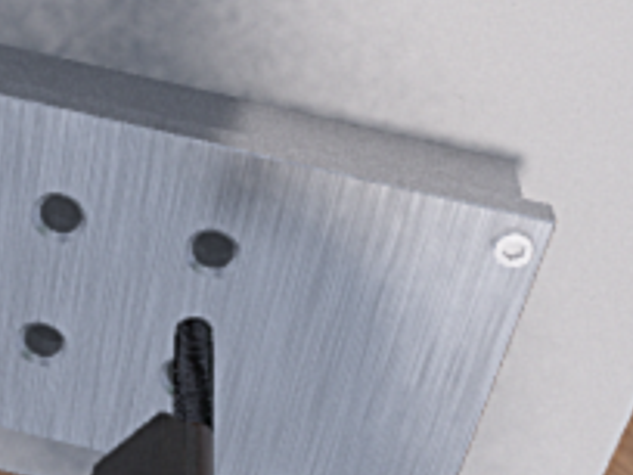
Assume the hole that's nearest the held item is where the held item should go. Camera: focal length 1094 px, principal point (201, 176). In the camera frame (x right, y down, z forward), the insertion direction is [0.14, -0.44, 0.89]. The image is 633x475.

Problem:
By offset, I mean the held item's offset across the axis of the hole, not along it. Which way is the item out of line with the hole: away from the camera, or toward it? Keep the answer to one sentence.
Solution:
It is out of line away from the camera.
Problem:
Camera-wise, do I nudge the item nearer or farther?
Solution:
nearer
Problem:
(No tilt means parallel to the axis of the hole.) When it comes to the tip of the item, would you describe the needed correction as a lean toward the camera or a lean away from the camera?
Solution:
Away
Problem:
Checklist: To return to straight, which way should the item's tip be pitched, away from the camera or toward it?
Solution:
The tip should be pitched 6° away from the camera.
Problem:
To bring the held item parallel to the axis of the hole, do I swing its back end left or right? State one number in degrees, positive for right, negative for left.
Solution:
-9
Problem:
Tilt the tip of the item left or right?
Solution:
Right
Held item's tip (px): (193, 330)
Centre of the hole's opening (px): (212, 253)
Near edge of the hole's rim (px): (217, 235)
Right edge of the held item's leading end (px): (212, 333)
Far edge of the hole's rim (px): (207, 271)
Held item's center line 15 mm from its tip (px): (193, 401)
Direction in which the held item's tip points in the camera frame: [0.00, -0.56, 0.83]
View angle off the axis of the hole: 31°
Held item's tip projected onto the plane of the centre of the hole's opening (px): (212, 259)
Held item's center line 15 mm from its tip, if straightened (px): (178, 390)
